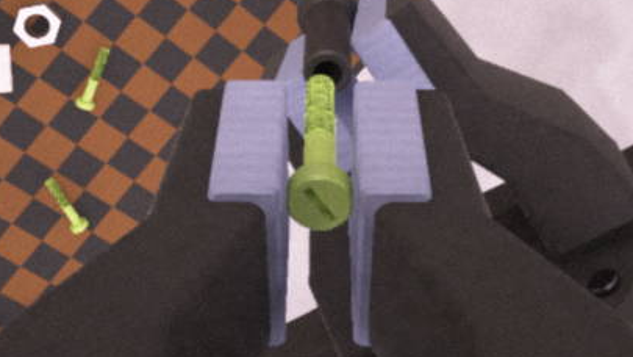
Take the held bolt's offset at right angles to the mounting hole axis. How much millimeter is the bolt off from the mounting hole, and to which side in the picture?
1 mm to the left
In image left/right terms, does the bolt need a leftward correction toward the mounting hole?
No
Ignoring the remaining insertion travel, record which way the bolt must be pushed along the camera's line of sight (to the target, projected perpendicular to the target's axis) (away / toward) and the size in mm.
Toward, 1 mm
